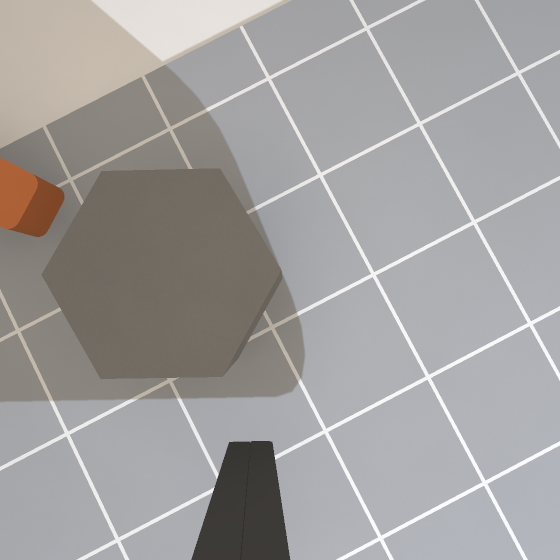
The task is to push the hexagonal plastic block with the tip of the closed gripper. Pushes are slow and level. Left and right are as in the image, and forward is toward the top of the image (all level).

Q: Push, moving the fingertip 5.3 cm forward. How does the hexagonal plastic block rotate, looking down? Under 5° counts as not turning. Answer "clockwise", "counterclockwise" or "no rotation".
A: counterclockwise

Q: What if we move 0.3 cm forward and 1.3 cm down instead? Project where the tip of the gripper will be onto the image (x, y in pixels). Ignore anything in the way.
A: [254, 426]

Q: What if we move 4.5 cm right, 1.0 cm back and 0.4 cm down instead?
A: [393, 474]

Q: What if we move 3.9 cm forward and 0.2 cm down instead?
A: [252, 321]
